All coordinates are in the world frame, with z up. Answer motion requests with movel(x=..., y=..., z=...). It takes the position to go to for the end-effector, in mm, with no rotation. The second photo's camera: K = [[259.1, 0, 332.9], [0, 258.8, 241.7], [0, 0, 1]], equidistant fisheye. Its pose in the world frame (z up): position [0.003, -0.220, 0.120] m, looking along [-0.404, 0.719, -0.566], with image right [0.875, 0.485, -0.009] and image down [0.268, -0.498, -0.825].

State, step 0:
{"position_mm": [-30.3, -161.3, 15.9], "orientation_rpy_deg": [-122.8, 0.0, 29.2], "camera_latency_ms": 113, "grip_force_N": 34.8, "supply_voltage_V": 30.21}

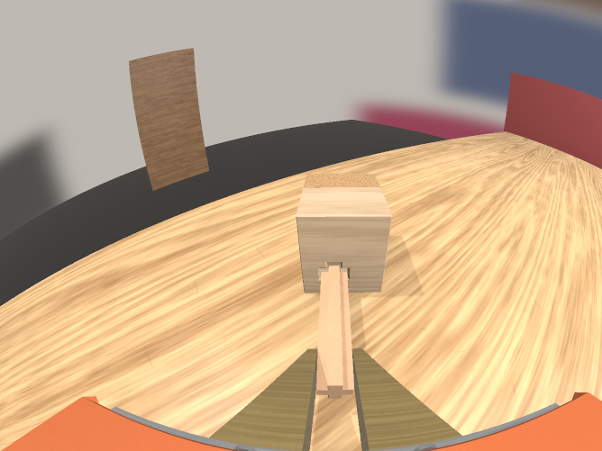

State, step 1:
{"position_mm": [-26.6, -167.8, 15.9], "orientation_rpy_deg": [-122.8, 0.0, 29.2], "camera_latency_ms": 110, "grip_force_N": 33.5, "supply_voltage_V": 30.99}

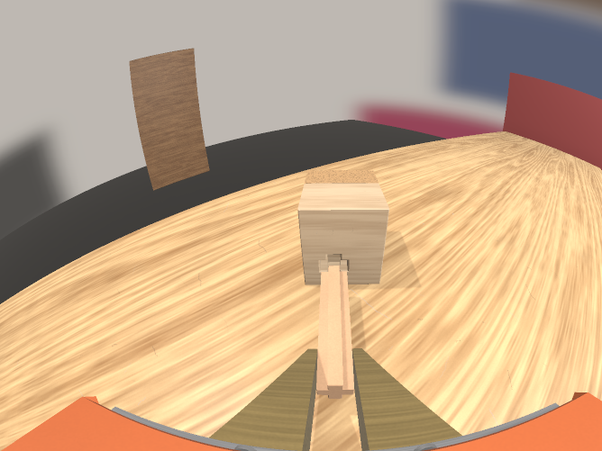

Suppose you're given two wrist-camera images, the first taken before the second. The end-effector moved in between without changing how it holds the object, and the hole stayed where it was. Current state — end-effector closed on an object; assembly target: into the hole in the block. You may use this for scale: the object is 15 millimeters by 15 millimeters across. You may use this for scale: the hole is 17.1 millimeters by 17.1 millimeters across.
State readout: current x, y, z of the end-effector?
[-26.6, -167.8, 15.9]
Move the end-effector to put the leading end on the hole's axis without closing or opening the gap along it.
movel(x=-26.7, y=-167.8, z=15.1)
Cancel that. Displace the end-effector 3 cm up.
movel(x=-26.6, y=-167.8, z=45.9)
